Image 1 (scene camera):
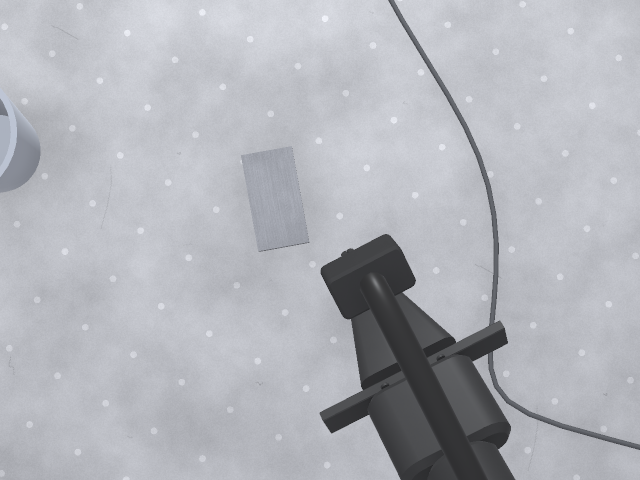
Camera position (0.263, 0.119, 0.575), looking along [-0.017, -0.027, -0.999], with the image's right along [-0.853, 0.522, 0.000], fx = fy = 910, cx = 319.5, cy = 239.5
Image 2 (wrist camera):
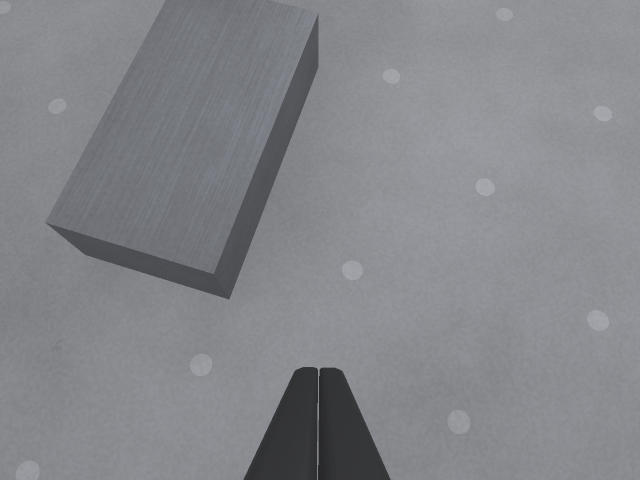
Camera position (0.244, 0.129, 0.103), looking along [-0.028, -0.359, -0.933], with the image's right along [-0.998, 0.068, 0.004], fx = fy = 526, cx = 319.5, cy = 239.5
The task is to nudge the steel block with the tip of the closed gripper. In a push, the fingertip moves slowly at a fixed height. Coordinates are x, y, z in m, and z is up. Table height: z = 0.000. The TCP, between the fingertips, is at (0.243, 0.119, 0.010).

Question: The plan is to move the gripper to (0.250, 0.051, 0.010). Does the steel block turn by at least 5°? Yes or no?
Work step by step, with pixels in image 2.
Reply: The push goes from (318, 378) to (264, 58).
In image 2, it goes mostly up.
The center of mass is at (202, 132). Projected to the push's height, it's at (200, 127).
The push's line passes right of the center of mass.
Pushing up, right of the center of mass, turns it counterclockwise.
Answer: Yes
